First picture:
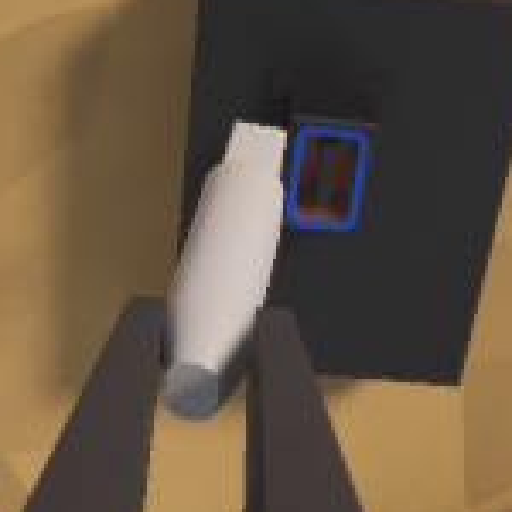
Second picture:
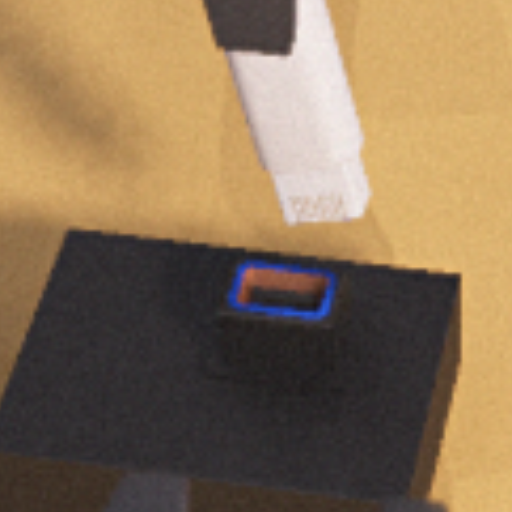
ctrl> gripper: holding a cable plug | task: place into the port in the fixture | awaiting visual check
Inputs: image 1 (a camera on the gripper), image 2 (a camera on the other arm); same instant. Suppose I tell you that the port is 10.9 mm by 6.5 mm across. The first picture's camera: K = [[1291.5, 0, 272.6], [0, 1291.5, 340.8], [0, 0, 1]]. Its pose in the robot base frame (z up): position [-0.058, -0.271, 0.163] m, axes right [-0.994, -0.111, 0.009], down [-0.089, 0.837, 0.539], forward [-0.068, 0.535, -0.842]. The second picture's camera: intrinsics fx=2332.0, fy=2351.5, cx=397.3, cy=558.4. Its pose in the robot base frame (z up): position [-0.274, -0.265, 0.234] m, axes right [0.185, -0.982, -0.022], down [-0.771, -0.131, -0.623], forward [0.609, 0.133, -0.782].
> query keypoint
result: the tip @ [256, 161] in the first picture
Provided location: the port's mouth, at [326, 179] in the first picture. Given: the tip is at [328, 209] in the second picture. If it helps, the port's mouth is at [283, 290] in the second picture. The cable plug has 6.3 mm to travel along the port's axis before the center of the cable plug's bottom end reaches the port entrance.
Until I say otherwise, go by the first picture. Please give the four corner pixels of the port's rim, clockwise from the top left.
[304, 133], [361, 139], [348, 223], [293, 218]
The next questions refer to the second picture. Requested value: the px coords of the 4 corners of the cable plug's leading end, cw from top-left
[296, 199], [371, 192], [361, 218], [285, 225]
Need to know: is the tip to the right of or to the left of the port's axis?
right
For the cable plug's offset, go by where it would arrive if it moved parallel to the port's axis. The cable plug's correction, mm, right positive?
-6.4 mm
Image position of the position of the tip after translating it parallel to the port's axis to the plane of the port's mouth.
[330, 246]
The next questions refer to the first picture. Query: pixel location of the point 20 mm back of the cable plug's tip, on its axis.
[221, 285]
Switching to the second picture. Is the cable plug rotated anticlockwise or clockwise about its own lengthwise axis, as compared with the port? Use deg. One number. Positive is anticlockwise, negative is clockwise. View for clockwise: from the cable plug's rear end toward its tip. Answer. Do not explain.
0
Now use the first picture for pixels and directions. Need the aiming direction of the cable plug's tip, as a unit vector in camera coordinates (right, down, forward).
[0.16, -0.71, 0.69]
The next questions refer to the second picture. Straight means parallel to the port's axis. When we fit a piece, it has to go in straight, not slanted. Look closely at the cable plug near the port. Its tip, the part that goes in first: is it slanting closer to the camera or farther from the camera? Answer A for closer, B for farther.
A
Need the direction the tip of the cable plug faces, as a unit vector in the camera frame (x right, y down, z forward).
[0.23, 0.74, 0.63]
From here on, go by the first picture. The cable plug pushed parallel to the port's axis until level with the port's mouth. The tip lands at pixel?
[256, 137]
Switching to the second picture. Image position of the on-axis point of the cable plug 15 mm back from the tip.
[297, 104]
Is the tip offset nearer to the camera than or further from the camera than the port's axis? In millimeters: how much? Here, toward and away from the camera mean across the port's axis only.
further, 7.2 mm
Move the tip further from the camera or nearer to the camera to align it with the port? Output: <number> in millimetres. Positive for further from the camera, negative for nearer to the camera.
-7.2
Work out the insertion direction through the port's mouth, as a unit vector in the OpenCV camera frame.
[0.02, 0.62, 0.78]
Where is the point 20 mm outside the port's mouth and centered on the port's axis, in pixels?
[272, 169]
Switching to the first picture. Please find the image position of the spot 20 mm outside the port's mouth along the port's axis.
[335, 263]
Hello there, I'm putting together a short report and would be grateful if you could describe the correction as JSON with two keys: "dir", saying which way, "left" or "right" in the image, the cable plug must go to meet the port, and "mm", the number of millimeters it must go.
{"dir": "right", "mm": 7.8}
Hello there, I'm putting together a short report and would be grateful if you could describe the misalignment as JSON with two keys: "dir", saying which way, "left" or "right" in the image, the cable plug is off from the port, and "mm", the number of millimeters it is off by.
{"dir": "left", "mm": 7.8}
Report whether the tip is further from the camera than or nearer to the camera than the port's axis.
nearer
